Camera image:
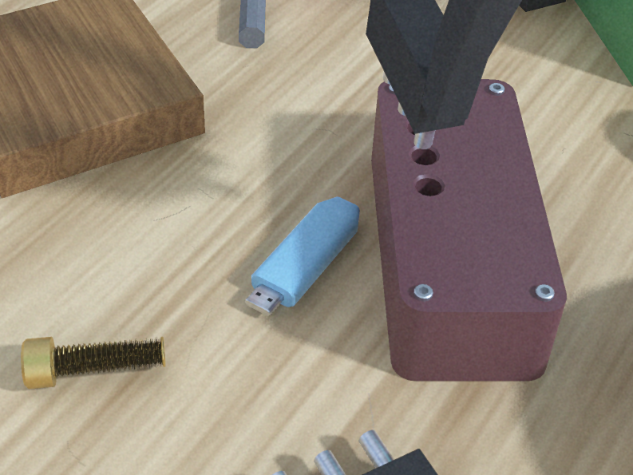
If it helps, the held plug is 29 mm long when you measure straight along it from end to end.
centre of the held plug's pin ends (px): x=406, y=109
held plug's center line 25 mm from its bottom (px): x=420, y=38
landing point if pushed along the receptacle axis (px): x=401, y=153

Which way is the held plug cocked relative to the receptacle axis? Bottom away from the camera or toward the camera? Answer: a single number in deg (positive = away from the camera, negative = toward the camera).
6

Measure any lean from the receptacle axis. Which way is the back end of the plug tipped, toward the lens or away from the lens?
Toward the lens
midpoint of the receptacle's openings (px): x=424, y=154
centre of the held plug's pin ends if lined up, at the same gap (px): x=430, y=110
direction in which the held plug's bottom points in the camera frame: [-0.06, 0.64, 0.76]
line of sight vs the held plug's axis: 45°

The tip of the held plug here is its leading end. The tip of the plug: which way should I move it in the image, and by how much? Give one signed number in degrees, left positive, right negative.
-3°

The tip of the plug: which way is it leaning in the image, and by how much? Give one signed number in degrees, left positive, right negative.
3°

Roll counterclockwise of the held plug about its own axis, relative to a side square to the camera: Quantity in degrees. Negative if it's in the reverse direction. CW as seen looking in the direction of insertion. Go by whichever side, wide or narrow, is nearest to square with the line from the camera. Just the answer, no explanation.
28

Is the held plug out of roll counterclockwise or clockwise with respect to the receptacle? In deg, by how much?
counterclockwise, 16°

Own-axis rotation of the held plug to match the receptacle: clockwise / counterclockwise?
clockwise
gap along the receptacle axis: 15.6 mm
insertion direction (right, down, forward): [-0.02, 0.72, 0.69]
